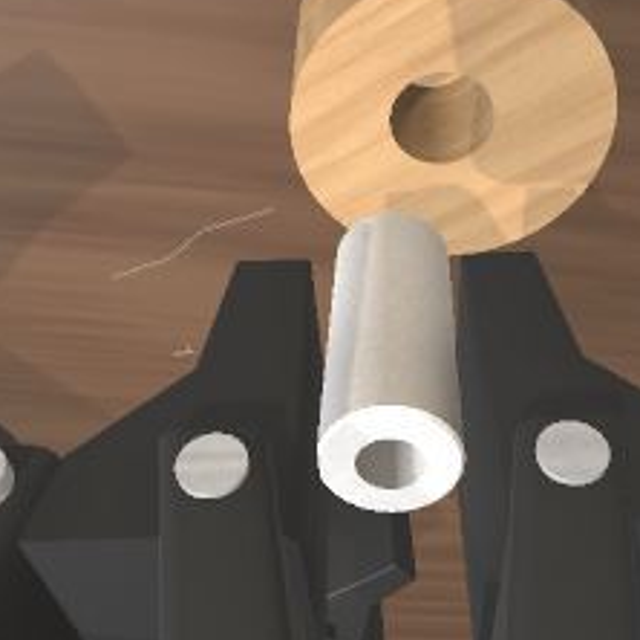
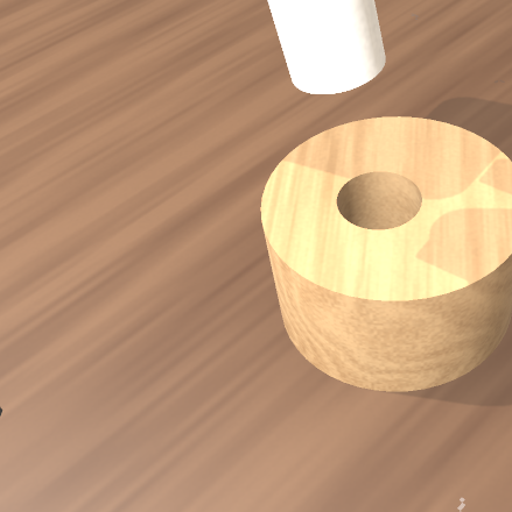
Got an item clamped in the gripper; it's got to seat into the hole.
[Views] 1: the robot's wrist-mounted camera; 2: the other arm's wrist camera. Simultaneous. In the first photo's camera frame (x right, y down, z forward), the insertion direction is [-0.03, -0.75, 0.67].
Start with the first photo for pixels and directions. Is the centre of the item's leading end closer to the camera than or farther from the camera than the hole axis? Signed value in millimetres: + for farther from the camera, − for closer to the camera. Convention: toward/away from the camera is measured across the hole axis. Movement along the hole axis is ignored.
-1.0

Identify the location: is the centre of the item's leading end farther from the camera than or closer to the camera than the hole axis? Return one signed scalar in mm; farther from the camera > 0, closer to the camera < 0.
-1.0

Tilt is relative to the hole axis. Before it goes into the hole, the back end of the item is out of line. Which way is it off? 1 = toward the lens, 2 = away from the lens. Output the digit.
1

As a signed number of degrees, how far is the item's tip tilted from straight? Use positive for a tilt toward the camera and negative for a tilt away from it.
-10°
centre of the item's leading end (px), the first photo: (392, 261)
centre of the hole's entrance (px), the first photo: (442, 119)
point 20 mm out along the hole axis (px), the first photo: (453, 216)
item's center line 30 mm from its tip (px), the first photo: (390, 455)
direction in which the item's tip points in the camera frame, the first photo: [0.00, -0.62, 0.78]
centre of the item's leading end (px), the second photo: (338, 67)
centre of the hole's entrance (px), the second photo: (379, 199)
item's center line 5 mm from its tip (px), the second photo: (329, 30)
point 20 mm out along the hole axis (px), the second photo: (375, 94)
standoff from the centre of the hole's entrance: 28.1 mm
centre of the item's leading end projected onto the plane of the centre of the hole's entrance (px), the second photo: (351, 225)
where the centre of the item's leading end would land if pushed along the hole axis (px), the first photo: (386, 118)
